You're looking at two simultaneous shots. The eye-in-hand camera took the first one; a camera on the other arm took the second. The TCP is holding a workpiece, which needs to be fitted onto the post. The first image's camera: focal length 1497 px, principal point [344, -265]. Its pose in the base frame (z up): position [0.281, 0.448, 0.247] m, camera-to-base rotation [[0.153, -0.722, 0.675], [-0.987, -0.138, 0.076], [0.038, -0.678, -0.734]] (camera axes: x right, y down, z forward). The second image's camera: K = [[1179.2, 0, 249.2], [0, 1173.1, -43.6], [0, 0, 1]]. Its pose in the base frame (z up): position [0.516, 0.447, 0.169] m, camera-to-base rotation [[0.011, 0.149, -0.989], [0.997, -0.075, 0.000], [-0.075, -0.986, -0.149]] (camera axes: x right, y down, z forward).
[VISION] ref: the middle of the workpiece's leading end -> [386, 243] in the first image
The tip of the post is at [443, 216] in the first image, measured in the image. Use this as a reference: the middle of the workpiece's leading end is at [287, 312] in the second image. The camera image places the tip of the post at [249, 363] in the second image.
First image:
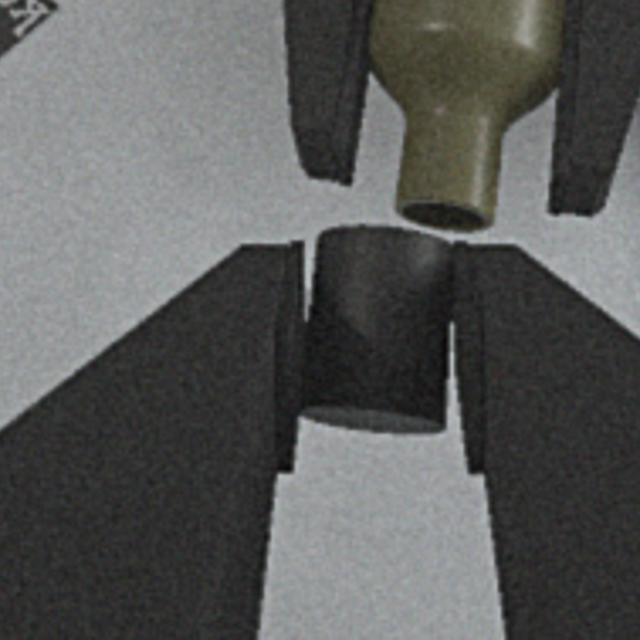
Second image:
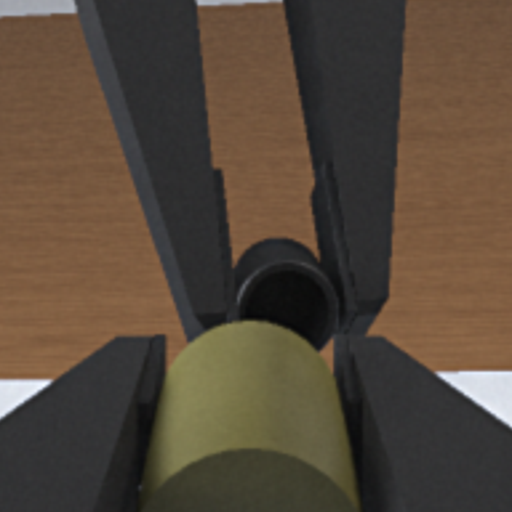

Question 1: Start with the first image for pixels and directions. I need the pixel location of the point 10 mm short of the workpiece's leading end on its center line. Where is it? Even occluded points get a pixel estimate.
[378, 340]

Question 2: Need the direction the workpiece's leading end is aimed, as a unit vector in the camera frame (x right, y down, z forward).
[0.10, -0.84, 0.53]

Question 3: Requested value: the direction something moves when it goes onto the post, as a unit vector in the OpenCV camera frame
[0.16, -0.81, 0.56]

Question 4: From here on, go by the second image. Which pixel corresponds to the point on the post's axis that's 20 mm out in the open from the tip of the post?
[249, 320]

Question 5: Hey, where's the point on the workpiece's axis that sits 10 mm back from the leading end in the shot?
[281, 296]

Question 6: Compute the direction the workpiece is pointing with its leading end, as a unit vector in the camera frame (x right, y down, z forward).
[0.05, -0.04, -1.00]

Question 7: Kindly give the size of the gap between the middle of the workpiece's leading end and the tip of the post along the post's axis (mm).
5.4 mm

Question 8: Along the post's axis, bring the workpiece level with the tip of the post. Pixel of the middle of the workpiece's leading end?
[288, 324]

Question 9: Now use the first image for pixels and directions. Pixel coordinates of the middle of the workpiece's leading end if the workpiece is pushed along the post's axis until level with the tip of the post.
[393, 194]

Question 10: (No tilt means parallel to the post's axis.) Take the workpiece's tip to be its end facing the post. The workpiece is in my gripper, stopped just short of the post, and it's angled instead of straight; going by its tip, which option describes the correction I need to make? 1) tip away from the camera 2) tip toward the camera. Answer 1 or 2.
1

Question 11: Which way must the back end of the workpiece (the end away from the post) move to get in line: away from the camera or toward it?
Toward it

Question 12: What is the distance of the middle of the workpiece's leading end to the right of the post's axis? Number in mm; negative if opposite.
-5.9

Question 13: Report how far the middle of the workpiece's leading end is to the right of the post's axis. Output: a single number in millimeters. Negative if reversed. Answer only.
-5.9

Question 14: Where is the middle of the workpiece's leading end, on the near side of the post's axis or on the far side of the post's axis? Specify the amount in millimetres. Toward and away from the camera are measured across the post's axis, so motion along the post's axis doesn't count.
Near side, 5.3 mm

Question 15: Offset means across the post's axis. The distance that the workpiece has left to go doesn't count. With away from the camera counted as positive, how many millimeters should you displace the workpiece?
5.3 mm

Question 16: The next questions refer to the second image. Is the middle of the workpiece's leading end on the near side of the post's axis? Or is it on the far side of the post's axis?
Near side
